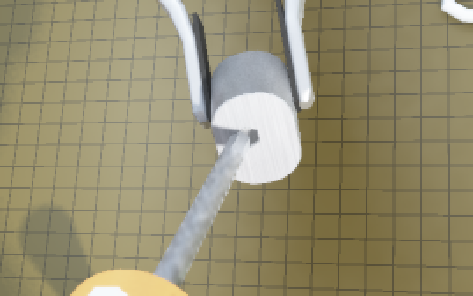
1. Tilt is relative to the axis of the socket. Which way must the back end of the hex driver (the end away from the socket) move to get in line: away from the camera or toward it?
Away from the camera
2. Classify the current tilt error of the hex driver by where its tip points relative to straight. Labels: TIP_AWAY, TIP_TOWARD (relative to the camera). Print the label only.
TIP_AWAY
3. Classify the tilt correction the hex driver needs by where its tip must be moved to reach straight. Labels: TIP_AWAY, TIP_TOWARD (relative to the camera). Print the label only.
TIP_TOWARD
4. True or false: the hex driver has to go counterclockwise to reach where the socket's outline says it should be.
True.
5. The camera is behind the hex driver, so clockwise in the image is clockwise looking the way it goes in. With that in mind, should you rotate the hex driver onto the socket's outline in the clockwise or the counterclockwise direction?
Rotate it in the counterclockwise direction.
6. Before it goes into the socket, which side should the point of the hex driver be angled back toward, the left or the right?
It should be angled back toward the left.
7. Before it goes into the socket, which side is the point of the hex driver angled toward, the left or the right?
It's angled toward the right.
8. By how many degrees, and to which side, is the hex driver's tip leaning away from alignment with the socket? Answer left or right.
11 degrees, right
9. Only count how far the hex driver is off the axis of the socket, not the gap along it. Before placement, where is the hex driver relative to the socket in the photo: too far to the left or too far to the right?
It's too far to the left.
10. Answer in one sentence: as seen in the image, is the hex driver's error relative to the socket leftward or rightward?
Its error is leftward.
